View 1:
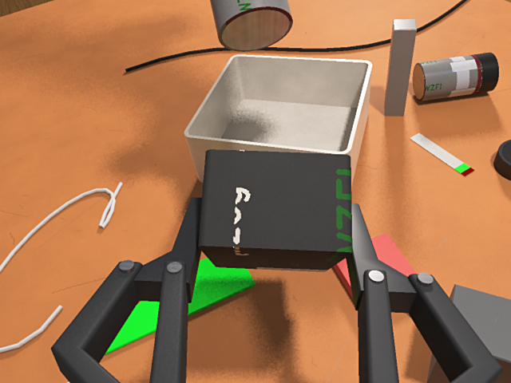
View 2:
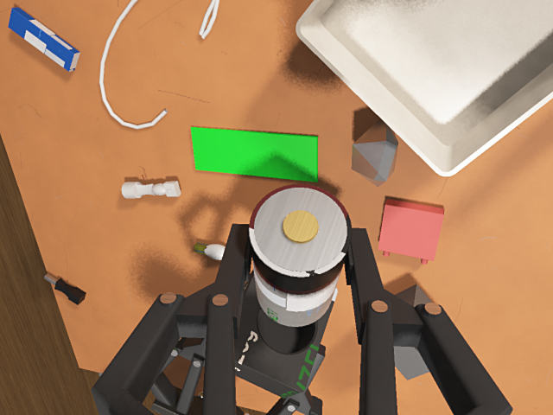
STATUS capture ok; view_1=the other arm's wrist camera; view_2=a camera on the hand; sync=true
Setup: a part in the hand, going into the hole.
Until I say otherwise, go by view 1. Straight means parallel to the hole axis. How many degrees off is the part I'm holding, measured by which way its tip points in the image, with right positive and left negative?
14°
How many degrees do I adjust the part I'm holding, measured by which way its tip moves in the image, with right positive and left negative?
-14°
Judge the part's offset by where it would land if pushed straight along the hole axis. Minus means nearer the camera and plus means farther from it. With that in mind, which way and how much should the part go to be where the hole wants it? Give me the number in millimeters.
+7.7 mm
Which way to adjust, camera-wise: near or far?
Far.
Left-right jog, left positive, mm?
-13.8 mm
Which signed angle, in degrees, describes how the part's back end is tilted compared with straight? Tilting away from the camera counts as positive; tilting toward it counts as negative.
-5°
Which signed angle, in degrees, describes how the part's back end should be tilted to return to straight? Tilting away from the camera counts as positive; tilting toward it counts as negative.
+5°
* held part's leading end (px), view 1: (255, 31)
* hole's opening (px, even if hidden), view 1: (282, 179)
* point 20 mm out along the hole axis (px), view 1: (284, 134)
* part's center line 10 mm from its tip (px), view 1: (250, 11)
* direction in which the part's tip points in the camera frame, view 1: [0.21, 0.96, -0.19]
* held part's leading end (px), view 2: (294, 288)
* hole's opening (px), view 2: (287, 321)
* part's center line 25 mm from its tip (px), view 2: (296, 268)
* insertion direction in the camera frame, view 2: [-0.25, 0.44, 0.86]
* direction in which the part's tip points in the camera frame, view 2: [0.01, 0.47, 0.88]
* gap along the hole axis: 0.0642 m
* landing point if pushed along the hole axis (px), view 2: (260, 323)
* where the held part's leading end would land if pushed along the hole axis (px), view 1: (248, 172)
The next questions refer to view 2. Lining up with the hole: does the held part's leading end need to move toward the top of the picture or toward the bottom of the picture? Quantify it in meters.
0.0019 m up
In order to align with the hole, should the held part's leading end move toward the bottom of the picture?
no
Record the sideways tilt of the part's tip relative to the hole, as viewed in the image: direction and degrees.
Right, 15°
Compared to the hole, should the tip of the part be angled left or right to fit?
Left.
